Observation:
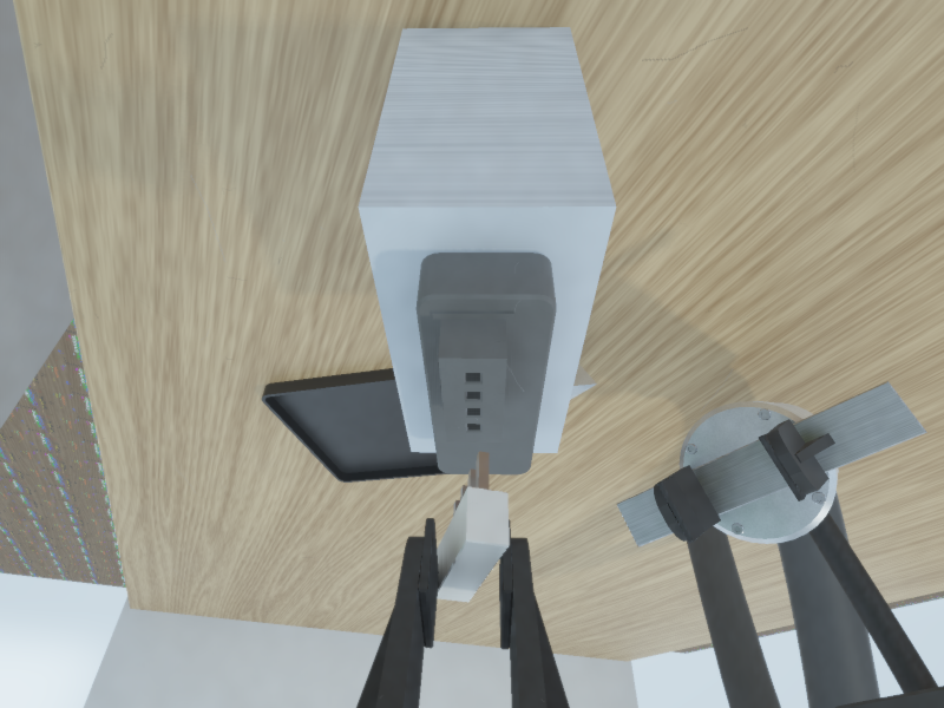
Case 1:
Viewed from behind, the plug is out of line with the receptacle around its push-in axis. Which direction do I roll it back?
Counterclockwise
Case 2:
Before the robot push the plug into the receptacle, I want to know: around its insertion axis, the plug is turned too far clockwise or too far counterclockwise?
Too far clockwise
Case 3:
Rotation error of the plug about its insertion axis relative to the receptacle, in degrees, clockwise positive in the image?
+15
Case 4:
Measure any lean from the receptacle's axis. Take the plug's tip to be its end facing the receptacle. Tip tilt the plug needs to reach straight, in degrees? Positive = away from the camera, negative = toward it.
-6°
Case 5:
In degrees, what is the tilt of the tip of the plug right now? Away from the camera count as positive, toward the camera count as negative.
+6°
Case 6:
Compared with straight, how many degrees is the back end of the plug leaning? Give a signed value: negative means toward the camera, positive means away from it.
-6°
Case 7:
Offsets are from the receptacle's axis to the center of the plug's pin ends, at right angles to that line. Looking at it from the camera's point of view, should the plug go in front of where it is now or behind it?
front
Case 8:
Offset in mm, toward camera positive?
-6.1 mm
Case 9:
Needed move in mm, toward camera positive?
6.1 mm
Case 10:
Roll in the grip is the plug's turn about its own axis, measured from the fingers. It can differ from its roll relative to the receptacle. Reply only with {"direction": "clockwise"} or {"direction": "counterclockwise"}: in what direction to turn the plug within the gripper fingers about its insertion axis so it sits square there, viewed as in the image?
{"direction": "counterclockwise"}
